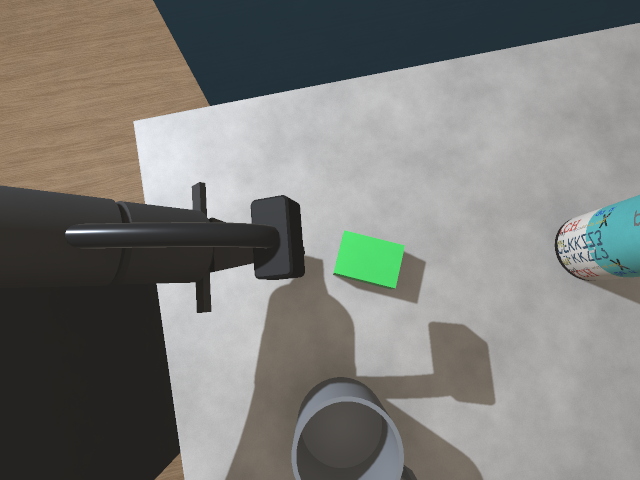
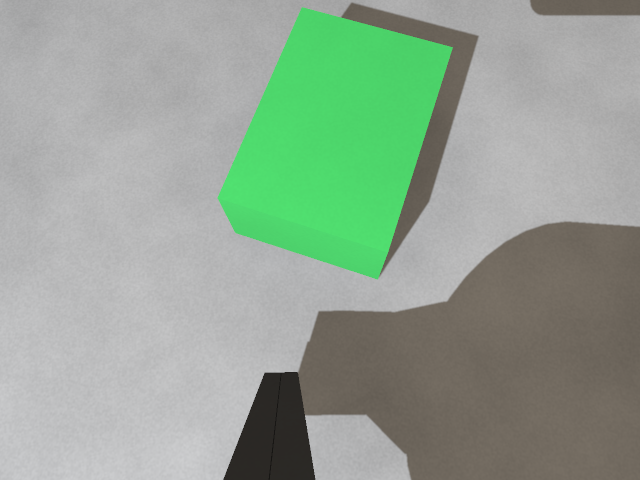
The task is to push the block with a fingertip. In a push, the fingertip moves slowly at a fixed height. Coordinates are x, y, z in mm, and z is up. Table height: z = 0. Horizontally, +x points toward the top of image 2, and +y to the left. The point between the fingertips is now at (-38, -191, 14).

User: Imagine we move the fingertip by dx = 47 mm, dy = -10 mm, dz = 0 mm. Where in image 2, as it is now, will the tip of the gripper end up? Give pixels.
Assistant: (326, 199)

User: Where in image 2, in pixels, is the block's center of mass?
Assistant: (339, 143)

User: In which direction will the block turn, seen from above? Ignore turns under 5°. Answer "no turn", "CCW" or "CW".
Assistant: no turn
